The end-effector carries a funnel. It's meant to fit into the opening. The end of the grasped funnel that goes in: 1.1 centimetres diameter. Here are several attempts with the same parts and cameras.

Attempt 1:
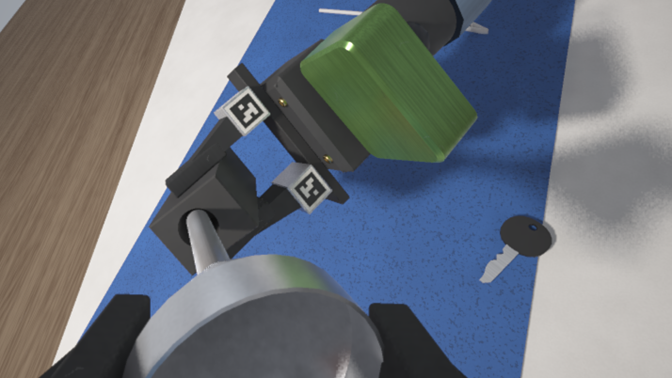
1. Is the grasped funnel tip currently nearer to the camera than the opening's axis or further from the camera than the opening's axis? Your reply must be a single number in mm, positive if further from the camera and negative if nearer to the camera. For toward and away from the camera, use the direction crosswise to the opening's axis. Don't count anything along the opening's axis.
-4.0

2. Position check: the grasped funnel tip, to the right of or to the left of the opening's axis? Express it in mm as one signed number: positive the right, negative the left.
-1.4

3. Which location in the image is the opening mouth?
(198, 228)

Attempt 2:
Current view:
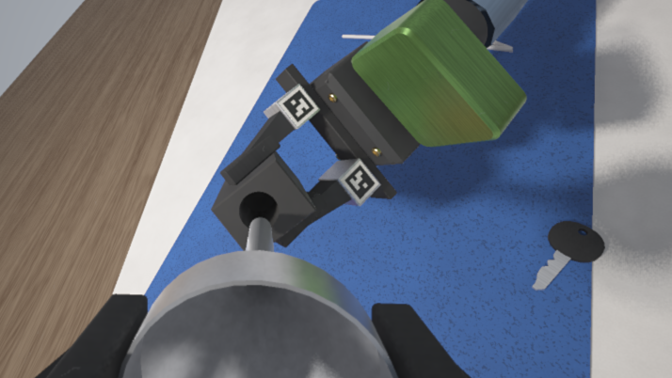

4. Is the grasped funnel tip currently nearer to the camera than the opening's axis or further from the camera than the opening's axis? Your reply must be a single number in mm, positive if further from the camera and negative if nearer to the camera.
+5.0

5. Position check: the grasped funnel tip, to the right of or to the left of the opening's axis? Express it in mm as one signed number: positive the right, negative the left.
+0.7

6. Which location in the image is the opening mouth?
(258, 211)

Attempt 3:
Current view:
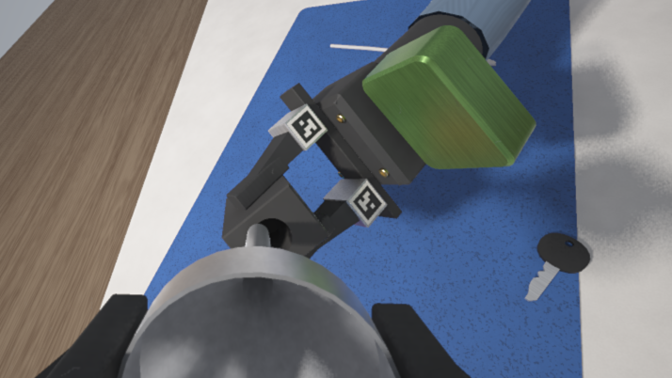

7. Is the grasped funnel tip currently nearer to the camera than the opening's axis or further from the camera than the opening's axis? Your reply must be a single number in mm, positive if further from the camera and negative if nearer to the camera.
-3.7

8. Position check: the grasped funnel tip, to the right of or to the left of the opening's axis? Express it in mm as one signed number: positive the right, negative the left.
-5.2

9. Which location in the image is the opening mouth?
(271, 238)

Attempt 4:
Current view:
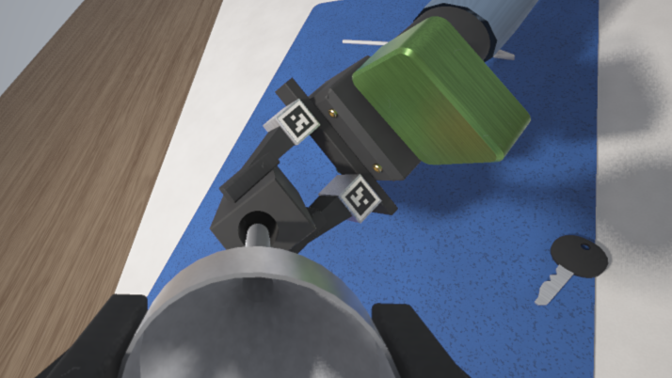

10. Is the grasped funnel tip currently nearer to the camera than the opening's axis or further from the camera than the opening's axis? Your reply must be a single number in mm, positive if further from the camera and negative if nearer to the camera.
0.0

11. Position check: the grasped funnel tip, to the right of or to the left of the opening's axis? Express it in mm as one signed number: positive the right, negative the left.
0.0

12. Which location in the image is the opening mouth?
(258, 230)

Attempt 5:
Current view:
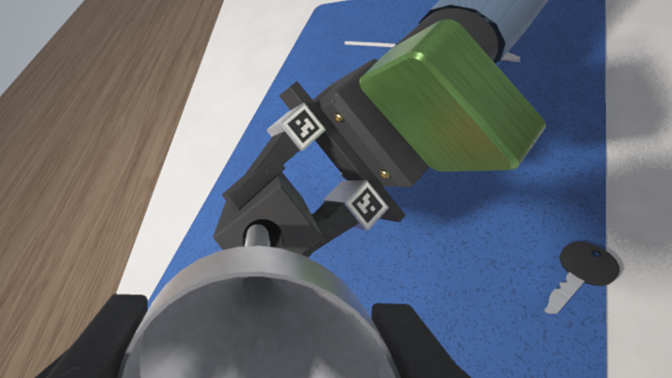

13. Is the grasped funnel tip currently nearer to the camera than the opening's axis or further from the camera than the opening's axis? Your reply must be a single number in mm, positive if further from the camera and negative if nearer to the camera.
-1.9

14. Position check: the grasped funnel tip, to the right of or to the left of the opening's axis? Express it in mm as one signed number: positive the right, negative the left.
-2.2

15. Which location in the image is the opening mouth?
(263, 239)

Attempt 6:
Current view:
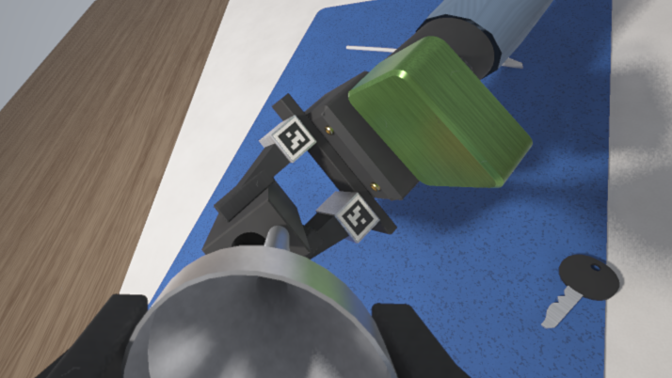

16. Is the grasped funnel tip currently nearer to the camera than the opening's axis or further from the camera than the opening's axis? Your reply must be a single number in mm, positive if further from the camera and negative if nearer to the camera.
-7.9

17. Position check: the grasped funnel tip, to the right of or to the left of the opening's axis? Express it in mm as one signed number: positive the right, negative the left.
+11.4

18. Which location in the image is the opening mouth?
(250, 252)
